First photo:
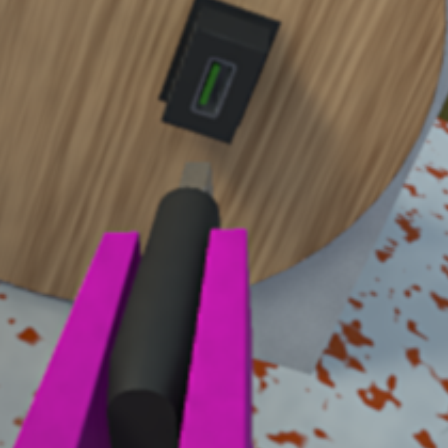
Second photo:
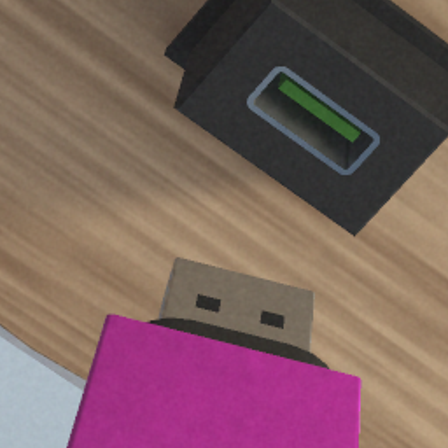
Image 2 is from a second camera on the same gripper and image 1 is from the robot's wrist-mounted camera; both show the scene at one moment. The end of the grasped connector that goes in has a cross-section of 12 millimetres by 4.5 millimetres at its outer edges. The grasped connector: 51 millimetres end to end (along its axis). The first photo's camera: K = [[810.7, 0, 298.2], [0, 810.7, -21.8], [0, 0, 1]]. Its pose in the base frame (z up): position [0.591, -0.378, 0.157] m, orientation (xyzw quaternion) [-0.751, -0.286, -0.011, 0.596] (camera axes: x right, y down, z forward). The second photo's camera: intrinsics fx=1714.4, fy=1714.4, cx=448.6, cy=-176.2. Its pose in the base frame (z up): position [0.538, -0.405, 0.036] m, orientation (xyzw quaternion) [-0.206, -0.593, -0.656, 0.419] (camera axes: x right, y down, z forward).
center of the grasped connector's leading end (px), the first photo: (200, 191)
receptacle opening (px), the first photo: (213, 88)
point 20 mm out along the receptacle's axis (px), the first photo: (204, 135)
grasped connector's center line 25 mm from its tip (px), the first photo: (178, 286)
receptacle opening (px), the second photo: (313, 121)
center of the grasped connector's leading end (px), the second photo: (239, 295)
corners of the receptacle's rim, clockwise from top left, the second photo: (280, 70), (375, 139), (346, 170), (251, 102)
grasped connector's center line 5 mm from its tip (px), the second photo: (233, 330)
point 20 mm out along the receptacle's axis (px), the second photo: (300, 227)
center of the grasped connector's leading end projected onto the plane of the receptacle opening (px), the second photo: (271, 112)
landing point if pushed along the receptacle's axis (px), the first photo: (215, 106)

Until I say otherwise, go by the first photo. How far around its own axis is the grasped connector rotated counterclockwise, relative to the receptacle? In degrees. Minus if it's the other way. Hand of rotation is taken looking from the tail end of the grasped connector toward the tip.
+22

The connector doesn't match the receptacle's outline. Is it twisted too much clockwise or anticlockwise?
anticlockwise

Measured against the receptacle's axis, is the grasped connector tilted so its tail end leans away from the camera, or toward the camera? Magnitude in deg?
0 degrees

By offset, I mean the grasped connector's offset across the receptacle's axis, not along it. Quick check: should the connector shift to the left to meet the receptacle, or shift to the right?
It should shift to the left.

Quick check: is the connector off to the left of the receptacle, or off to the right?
It's off to the right.

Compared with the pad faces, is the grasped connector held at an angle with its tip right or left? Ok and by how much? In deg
2 degrees right

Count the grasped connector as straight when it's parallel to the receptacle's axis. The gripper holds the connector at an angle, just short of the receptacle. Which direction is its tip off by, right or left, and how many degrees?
Right, 2 degrees

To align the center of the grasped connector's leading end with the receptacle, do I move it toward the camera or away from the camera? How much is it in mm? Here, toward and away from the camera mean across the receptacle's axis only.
4 mm toward
